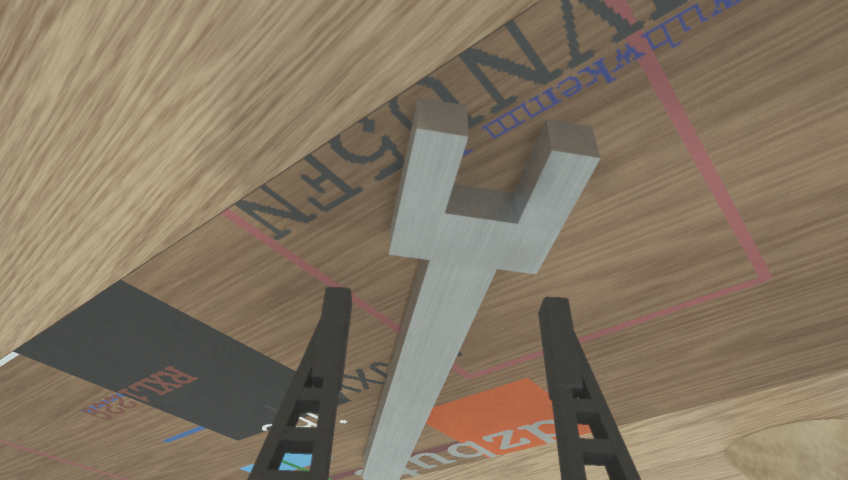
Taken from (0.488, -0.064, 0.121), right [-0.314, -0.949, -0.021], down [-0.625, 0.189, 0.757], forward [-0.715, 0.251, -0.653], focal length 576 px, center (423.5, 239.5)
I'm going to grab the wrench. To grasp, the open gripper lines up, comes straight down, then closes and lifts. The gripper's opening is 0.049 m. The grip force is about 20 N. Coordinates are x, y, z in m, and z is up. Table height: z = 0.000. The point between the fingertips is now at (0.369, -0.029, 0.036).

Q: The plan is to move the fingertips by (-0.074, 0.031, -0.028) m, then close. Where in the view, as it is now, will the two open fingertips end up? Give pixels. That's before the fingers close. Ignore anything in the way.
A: (362, 353) and (486, 358)

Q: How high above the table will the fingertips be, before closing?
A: 0.007 m

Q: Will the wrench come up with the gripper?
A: Yes

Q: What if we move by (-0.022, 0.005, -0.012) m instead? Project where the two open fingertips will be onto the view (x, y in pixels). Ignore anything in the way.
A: (370, 308) and (531, 315)

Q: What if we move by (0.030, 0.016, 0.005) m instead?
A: (227, 250) and (446, 260)
